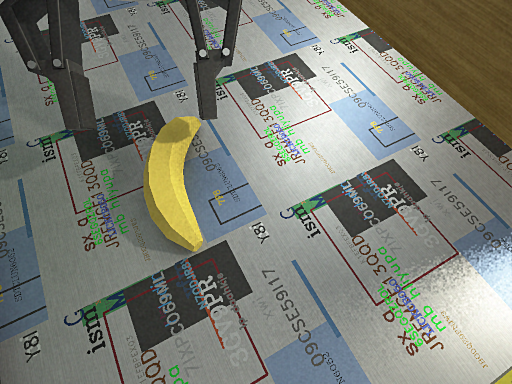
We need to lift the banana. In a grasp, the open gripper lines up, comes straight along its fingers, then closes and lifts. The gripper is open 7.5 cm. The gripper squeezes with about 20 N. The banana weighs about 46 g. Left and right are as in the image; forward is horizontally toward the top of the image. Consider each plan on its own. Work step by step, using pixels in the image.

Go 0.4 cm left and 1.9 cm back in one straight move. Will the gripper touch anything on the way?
Path of the gripper's tip: (146, 123) to (136, 144)
Height above the table: 3.8 cm to 3.8 cm
Nothing is in the way.
Answer: No.

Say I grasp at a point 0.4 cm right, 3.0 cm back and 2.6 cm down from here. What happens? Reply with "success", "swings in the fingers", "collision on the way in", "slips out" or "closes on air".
Open fingertips: (101, 185) and (207, 175)
Their height above the table: 1.2 cm
Way in: clear.
The fingers overlap it by 3.2 cm from their tips.
Width at the pads: 2.9 cm
Once gripped, the pads press on it about 5° from head-on.
Weight: about 46 g
Center of mass: (170, 172)
The pads can hold that.
Answer: success

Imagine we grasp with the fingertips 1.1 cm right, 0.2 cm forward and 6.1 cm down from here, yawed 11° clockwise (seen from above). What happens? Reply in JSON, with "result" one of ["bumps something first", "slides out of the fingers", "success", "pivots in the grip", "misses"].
Open fingertips: (137, 167) and (222, 173)
Their height above the table: -2.3 cm
Way in: a finger hits the table at (138, 111).
Answer: {"result": "bumps something first"}

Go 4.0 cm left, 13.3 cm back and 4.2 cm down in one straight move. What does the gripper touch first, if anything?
Path of the gripper's tip: (146, 123) to (59, 340)
Height above the table: 3.8 cm to -0.4 cm
After 4.9 cm, a finger hits the banana at (180, 180).
Answer: The banana

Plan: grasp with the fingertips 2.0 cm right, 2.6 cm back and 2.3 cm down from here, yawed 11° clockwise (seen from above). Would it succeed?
Open fingertips: (126, 170) and (229, 177)
Their height above the table: 1.4 cm
Way in: clear.
The fingers overlap it by 2.9 cm from their tips.
Width at the pads: 2.8 cm
Once gripped, the pads press on it head-on.
Weight: about 46 g
Center of mass: (170, 172)
The pads can hold that.
Answer: Yes
